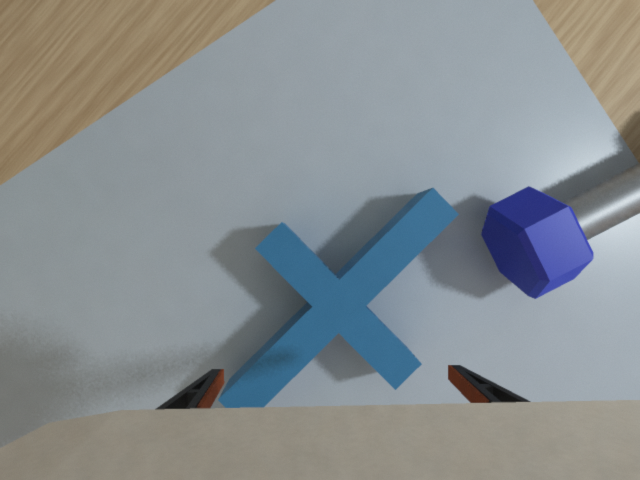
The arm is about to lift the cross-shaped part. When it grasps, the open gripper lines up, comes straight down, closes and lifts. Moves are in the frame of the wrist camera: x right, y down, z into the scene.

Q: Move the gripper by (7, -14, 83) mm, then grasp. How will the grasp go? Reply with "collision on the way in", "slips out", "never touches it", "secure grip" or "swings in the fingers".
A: secure grip

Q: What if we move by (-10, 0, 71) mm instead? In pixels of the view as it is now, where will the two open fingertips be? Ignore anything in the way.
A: (236, 332) and (388, 330)
